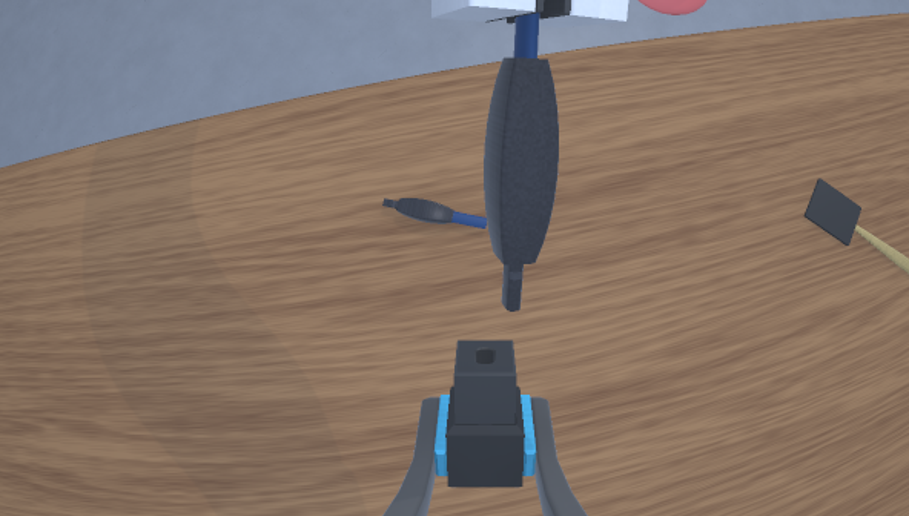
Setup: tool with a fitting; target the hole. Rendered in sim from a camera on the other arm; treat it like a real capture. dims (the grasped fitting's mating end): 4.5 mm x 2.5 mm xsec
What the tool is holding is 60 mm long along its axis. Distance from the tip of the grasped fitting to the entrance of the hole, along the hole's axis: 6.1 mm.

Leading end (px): (510, 306)
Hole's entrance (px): (485, 355)
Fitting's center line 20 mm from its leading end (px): (518, 190)
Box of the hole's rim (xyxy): [475, 348, 494, 363]
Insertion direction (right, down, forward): [0.00, 0.99, 0.17]
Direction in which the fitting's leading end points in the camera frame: [-0.05, 0.99, 0.16]
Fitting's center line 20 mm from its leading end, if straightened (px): (512, 190)
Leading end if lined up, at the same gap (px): (485, 322)
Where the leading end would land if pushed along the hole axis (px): (510, 337)
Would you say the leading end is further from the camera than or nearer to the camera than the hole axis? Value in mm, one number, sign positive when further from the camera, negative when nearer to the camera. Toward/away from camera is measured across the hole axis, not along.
+6.2
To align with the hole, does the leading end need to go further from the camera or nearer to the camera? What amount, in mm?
6.2 mm nearer
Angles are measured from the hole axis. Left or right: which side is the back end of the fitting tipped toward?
Right
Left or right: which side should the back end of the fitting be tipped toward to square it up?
Left
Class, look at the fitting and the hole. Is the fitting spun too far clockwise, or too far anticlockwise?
anticlockwise
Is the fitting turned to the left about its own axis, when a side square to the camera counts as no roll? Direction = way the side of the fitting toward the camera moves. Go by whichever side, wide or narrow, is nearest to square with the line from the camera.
No
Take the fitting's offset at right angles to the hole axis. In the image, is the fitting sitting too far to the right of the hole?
Yes
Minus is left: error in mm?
4.1 mm
